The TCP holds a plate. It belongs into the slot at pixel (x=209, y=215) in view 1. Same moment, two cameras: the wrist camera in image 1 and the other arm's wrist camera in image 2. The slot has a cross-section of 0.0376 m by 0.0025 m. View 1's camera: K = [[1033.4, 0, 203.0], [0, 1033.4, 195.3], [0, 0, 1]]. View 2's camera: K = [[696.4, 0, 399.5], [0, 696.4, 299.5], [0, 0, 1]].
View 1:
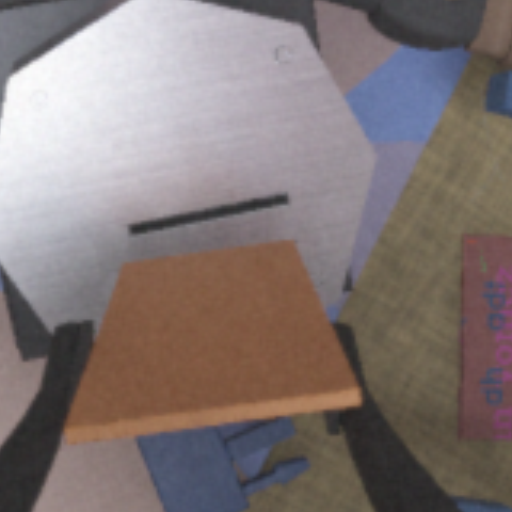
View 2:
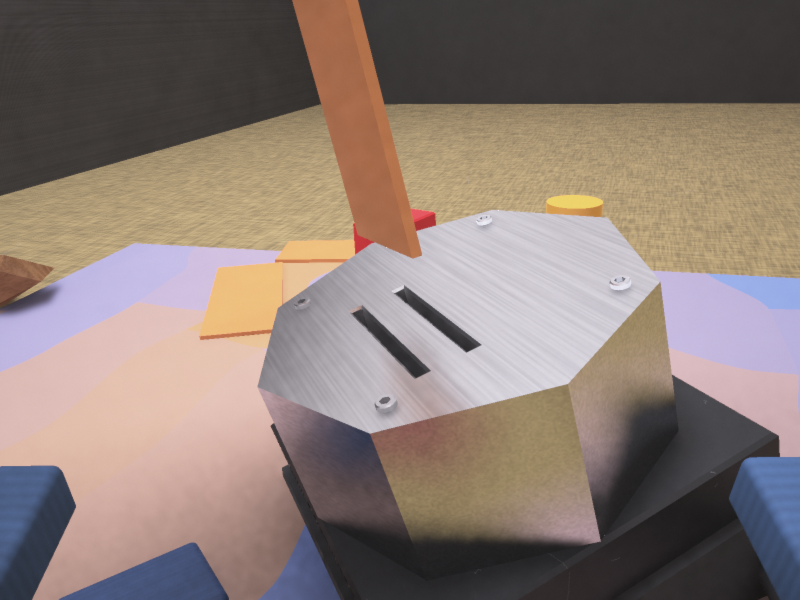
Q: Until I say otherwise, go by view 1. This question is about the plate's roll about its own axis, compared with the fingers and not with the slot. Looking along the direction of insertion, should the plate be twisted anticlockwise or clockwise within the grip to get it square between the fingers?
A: clockwise
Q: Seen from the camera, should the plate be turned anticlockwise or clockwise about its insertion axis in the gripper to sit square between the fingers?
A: Clockwise
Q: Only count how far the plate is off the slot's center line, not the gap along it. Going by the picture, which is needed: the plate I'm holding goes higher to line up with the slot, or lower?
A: higher
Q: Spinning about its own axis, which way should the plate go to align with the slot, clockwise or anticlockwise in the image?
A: It should go anticlockwise.
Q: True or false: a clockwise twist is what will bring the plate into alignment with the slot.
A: False
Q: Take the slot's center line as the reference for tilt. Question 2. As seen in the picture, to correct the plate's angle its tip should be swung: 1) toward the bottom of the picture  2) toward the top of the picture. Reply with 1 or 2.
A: 2
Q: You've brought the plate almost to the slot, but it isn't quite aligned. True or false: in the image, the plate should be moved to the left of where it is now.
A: False
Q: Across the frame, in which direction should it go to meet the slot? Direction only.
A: right
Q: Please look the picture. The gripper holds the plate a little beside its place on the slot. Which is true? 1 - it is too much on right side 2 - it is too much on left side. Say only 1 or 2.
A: 2
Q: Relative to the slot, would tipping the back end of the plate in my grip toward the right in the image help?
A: Yes
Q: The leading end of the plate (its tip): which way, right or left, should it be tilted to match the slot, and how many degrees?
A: Left, 9°
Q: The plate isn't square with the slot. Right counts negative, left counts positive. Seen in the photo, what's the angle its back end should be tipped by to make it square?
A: -9°
